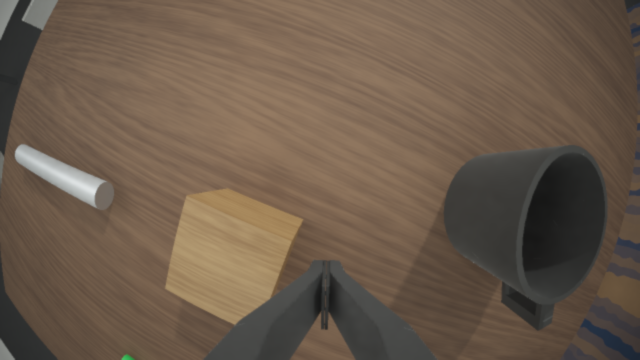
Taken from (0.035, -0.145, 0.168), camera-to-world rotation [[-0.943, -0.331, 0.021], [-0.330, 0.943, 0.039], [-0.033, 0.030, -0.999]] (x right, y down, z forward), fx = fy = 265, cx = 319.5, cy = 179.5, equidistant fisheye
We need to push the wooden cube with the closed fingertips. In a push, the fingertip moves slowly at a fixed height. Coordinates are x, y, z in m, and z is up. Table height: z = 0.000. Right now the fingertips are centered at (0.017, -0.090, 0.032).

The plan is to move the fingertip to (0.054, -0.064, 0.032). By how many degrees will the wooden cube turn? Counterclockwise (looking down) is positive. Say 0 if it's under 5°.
-27

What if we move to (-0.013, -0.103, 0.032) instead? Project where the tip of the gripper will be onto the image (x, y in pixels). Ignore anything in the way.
(385, 273)

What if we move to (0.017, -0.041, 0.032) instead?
(298, 344)
